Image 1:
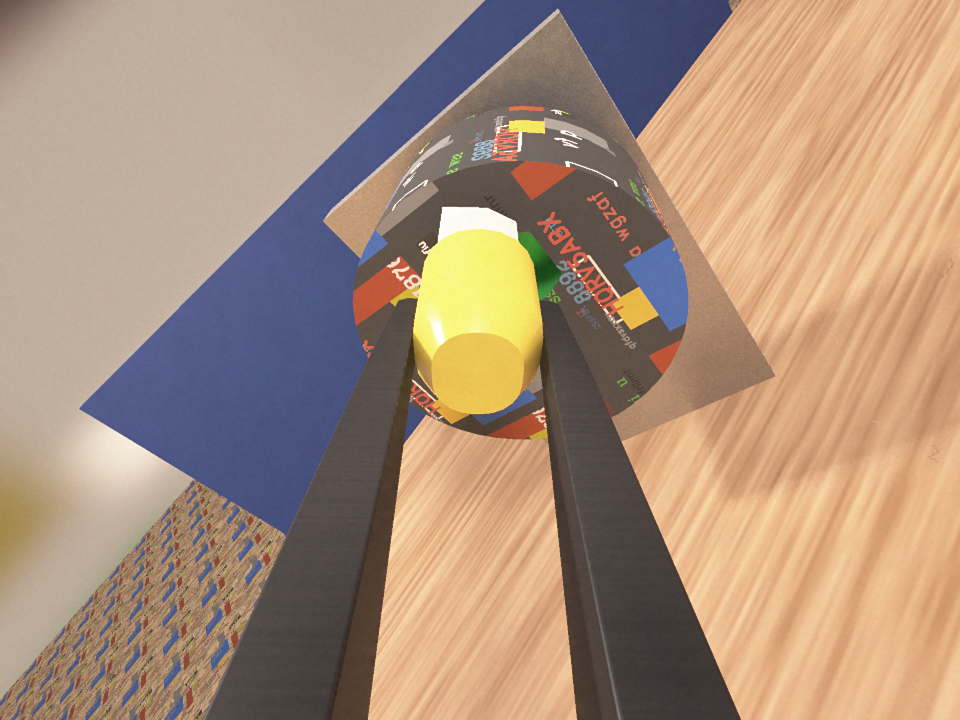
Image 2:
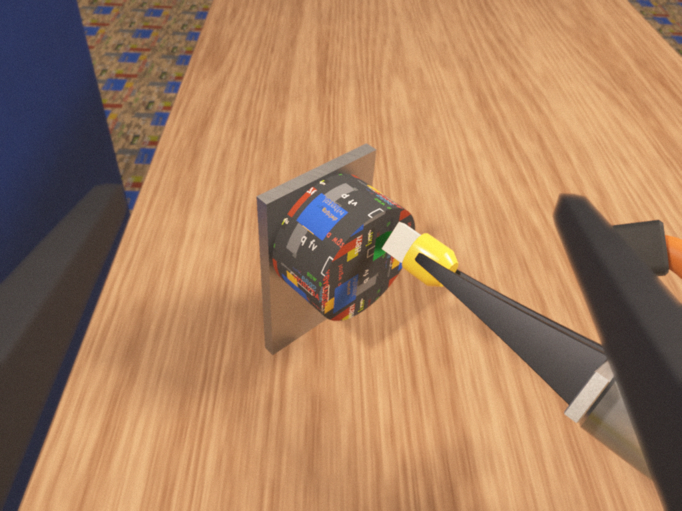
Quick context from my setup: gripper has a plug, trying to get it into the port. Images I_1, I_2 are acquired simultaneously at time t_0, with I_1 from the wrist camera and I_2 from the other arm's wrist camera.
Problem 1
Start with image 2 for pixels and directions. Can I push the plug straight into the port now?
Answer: Not yet. Swing the plug's rear end 4 deg toward the camera, pivoting on its leading end. Turn it 40 deg counterclockwise, as seen from its rear end. Move the plug 7.3 mm down in the image and 9.3 mm away from the camera. Then guide it straight in.
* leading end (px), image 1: x=478, y=249
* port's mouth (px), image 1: x=519, y=270
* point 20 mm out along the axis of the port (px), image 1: x=516, y=325
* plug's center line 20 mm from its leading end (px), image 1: x=478, y=308
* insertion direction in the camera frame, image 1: [0.08, -0.63, 0.77]
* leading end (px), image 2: x=395, y=236
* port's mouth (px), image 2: x=383, y=244
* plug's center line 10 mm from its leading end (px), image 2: x=409, y=246
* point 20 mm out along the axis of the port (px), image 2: x=409, y=263
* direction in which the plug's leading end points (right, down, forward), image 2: [-0.71, -0.55, 0.43]
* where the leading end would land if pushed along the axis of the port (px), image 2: x=384, y=229
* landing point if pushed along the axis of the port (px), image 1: x=482, y=231

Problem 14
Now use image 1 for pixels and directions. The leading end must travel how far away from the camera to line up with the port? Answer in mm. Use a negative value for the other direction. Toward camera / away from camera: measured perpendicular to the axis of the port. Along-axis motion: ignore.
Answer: 8.2

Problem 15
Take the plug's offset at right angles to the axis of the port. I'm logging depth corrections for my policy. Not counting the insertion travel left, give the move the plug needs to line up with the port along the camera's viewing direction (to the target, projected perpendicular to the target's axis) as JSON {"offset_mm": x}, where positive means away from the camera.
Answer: {"offset_mm": 8.2}
